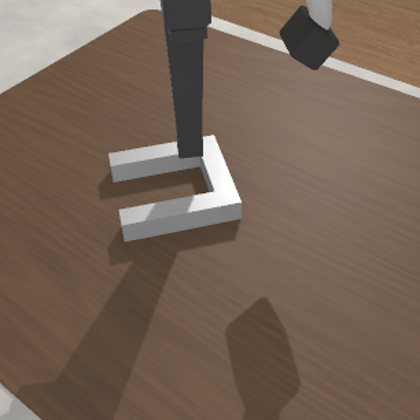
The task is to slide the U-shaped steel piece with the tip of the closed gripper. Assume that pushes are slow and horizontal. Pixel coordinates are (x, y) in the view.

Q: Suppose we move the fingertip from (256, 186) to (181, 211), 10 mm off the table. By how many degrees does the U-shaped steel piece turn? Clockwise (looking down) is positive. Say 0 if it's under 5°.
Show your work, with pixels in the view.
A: In the view, it goes mostly left.
The center of mass is at (182, 183).
The push's line passes below the center of mass.
Pushing left, below the center of mass, turns it clockwise.
Answer: 37
